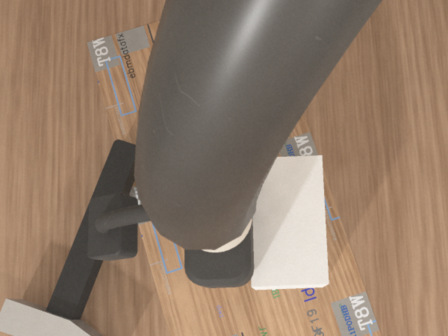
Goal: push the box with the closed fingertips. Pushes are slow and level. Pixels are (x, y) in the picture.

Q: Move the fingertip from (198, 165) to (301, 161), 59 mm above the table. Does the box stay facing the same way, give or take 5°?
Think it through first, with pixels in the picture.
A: In the picture, it goes mostly right.
The center of mass is at (287, 226).
The push's line passes above the center of mass.
Pushing right, above the center of mass, turns it clockwise.
Answer: No.
